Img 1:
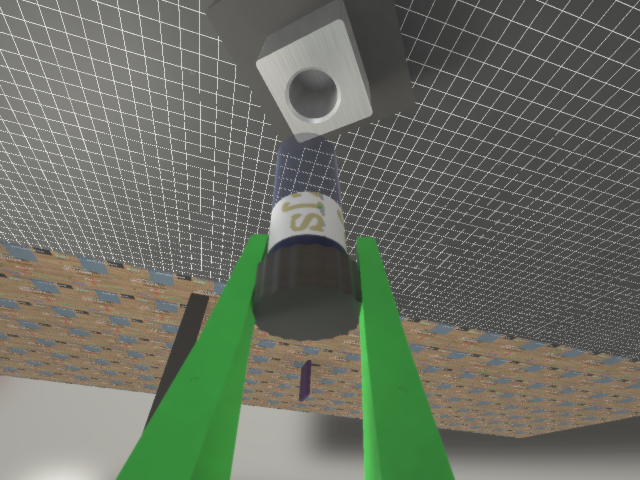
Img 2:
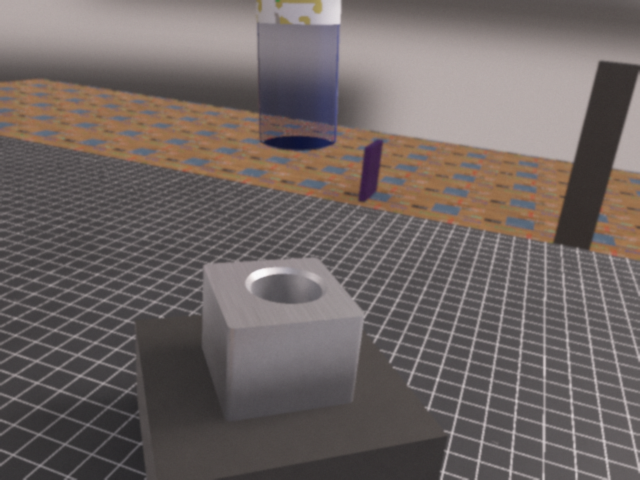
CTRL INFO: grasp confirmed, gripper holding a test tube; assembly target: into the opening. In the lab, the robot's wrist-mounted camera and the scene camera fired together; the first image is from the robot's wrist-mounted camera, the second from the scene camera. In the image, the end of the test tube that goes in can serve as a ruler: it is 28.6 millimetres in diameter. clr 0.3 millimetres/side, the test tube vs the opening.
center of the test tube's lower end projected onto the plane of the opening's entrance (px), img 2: (287, 281)
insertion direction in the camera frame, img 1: [0.05, -0.77, 0.63]
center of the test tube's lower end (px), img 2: (298, 142)
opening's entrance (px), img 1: (312, 97)
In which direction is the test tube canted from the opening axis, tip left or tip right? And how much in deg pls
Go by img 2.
right, 4 degrees
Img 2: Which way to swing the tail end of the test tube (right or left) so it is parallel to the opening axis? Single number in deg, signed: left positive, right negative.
-4
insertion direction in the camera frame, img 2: [-0.09, 0.93, 0.36]
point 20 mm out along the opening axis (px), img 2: (290, 238)
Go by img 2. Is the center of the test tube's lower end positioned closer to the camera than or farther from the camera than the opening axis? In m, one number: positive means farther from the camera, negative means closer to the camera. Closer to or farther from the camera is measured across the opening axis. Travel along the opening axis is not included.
+0.0028
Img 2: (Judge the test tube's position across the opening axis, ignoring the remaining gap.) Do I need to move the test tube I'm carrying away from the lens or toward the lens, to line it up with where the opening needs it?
I need to move it toward the lens.
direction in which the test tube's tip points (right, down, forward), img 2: [-0.02, 0.93, 0.37]
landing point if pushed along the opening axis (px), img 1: (313, 101)
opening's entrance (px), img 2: (286, 284)
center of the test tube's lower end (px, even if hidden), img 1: (306, 158)
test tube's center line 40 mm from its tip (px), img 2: (298, 28)
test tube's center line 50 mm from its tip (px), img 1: (307, 234)
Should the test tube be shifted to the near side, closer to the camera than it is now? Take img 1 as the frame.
Yes
